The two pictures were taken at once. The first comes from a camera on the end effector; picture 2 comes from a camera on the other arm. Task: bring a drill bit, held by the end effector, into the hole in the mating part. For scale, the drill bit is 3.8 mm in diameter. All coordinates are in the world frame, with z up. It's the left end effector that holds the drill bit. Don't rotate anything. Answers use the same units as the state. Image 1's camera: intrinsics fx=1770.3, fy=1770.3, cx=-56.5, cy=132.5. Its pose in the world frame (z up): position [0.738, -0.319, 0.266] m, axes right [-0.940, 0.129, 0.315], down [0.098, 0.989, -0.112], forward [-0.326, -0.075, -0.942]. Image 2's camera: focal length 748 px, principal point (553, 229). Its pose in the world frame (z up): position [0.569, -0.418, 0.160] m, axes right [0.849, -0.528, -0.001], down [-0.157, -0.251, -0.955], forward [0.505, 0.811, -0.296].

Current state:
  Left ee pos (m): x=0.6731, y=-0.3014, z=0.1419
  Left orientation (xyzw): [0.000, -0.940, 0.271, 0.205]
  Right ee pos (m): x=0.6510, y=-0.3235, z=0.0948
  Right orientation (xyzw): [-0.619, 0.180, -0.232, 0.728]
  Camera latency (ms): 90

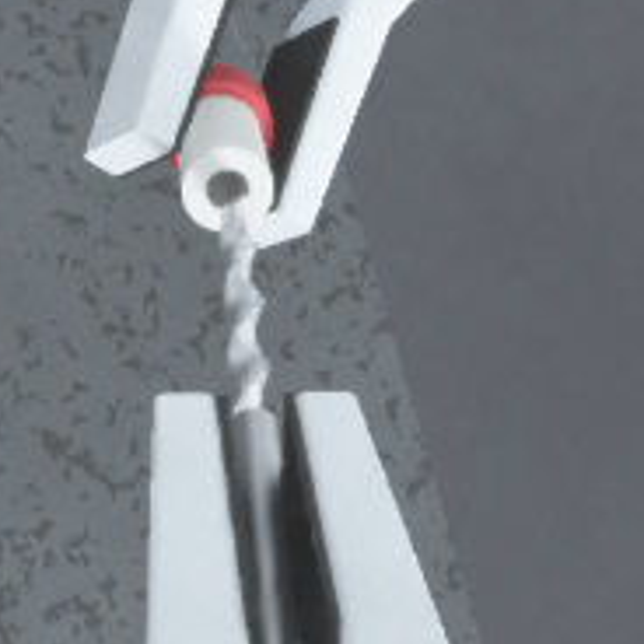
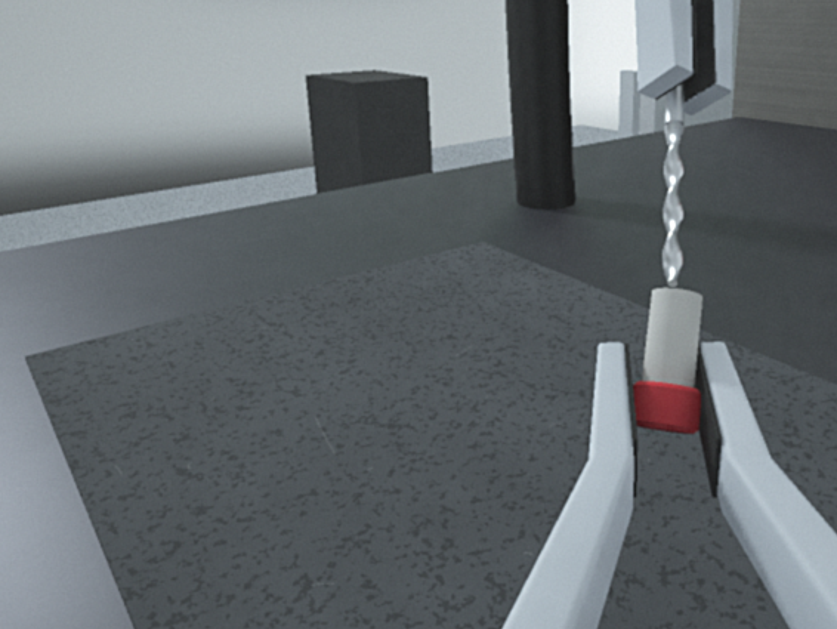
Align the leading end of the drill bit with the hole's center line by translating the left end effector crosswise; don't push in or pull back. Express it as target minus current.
x=0.0006, y=-0.0010, z=0.0001

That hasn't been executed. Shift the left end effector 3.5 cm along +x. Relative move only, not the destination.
x=0.0350, y=0.0000, z=0.0000
